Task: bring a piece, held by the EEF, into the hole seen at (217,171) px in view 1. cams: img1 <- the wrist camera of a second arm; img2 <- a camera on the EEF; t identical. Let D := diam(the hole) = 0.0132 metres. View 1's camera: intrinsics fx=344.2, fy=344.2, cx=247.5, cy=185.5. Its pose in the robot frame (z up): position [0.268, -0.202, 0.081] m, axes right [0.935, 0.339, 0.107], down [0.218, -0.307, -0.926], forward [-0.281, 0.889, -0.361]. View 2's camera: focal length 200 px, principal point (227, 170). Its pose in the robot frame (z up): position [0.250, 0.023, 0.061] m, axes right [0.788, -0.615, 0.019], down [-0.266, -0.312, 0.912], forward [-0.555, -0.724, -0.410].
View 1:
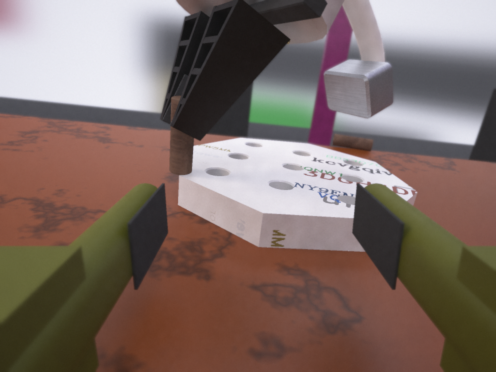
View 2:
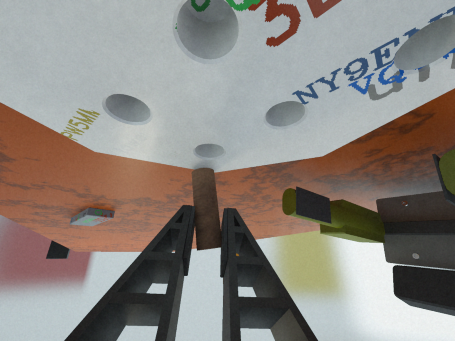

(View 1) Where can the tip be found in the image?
(180, 170)
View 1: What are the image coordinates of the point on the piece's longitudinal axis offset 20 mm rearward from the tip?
(182, 135)
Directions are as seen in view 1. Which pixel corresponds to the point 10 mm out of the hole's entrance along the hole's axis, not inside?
(219, 154)
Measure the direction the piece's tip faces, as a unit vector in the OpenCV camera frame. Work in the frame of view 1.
[-0.13, 0.88, 0.46]
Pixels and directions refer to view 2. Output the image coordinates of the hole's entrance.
(209, 152)
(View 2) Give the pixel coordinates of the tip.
(202, 172)
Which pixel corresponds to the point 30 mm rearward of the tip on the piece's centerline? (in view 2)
(208, 229)
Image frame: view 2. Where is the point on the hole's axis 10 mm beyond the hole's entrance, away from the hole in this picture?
(209, 172)
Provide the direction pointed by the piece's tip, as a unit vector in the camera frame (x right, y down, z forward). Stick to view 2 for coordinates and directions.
[-0.13, -0.92, 0.37]
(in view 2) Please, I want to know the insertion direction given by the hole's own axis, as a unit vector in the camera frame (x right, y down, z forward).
[-0.02, -0.91, 0.41]
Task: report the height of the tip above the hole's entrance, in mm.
1 mm
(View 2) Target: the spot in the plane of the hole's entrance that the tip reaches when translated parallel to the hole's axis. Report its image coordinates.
(203, 170)
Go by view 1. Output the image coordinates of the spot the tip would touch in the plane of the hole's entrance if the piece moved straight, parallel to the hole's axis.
(180, 171)
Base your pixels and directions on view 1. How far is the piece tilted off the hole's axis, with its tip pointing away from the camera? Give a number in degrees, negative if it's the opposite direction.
+7
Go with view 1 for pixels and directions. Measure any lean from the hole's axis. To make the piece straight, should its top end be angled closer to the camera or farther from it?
It should be angled farther from the camera.
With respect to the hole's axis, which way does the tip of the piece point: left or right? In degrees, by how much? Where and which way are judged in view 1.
left, 1°
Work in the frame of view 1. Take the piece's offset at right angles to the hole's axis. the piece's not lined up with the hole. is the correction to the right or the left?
to the right
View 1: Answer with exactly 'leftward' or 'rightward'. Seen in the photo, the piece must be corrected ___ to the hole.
rightward
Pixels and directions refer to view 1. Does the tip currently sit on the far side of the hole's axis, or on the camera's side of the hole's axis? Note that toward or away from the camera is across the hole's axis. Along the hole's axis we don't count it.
camera's side
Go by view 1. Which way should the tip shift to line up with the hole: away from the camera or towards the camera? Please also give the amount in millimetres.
away, 4 mm
